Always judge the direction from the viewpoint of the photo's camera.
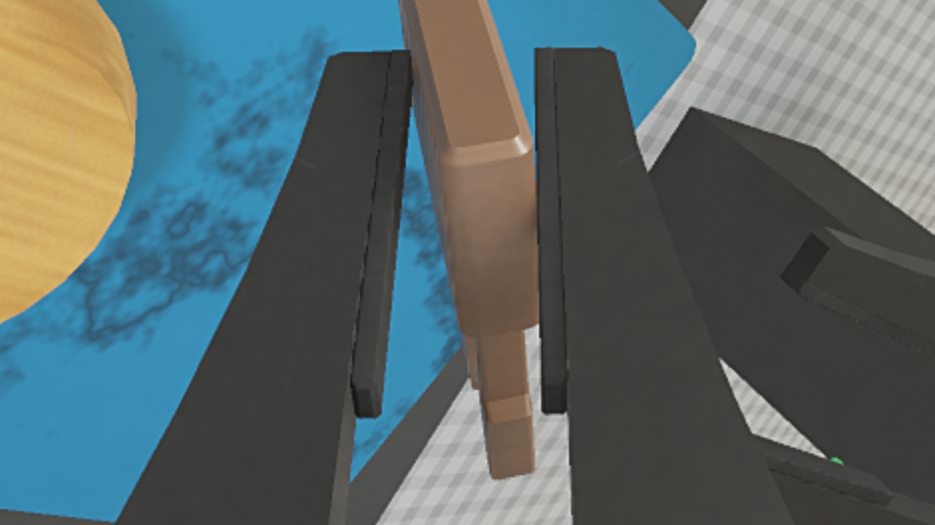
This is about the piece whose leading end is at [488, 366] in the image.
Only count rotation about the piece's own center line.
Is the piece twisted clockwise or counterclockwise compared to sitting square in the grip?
counterclockwise
